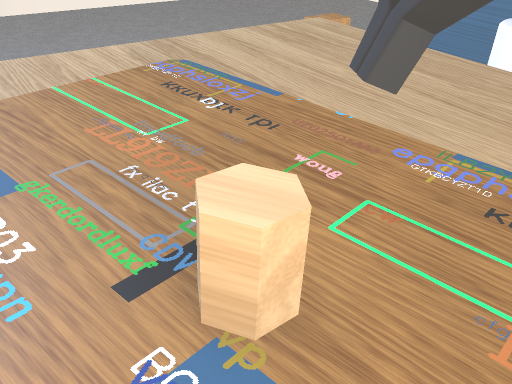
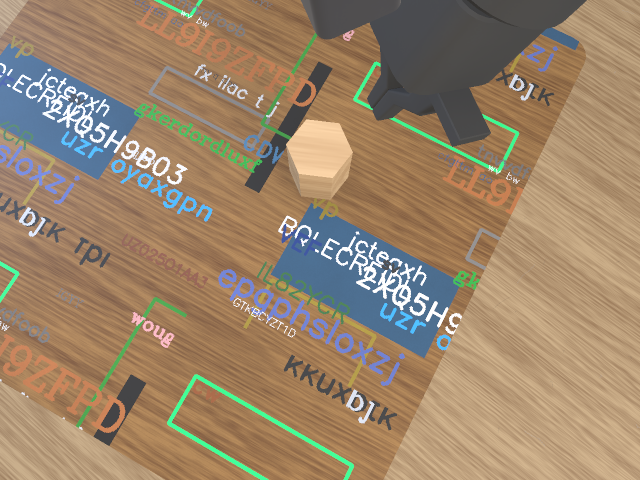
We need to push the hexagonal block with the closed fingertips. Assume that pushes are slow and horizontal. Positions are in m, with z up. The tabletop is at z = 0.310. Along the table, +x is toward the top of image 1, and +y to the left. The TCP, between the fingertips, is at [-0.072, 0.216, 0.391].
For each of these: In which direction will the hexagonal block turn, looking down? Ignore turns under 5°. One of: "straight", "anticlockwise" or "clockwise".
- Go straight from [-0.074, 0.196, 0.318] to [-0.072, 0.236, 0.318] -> straight
